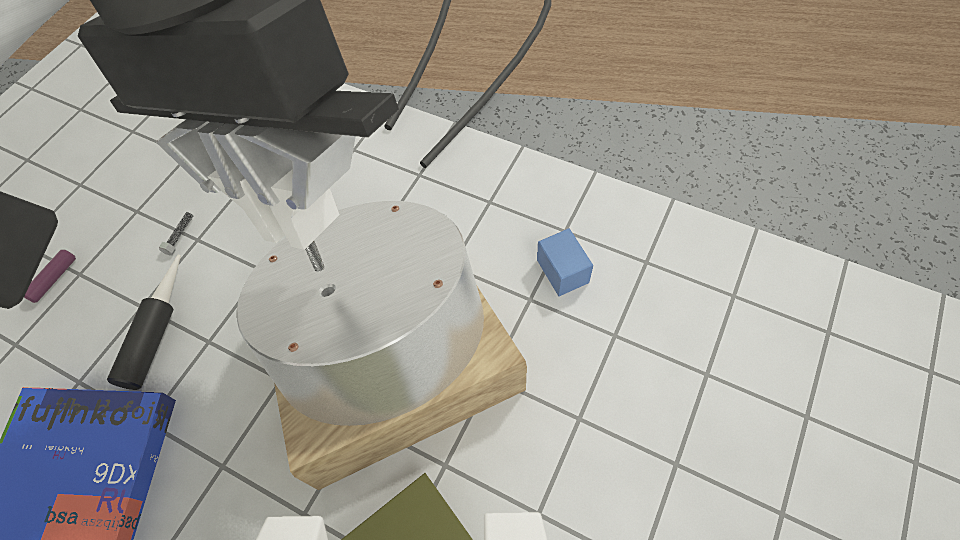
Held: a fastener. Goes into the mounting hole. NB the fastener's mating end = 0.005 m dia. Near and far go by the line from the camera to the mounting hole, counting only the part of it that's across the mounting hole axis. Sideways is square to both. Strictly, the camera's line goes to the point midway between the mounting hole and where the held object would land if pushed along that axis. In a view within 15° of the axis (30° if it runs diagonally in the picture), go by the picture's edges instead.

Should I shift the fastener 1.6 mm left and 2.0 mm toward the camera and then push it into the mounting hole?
Not yet. Swing the fastener's rear end 3 degrees left and 2 degrees away from the camera, pivoting on its tip. Then make that move, and push it straight in.
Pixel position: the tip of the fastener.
(319,268)
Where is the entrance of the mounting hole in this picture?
(326,290)
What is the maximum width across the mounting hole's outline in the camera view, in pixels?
14
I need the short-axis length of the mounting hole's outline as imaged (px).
8
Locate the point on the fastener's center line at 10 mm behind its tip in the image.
(312,251)
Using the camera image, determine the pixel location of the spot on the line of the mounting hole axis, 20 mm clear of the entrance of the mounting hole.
(309,257)
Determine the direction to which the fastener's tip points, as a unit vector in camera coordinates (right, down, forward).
[0.13, 0.73, 0.67]
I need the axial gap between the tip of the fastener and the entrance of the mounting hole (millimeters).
11.0
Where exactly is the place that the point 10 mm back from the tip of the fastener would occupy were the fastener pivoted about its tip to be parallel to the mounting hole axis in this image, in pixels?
(310,251)
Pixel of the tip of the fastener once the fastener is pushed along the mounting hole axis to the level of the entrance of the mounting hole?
(329,286)
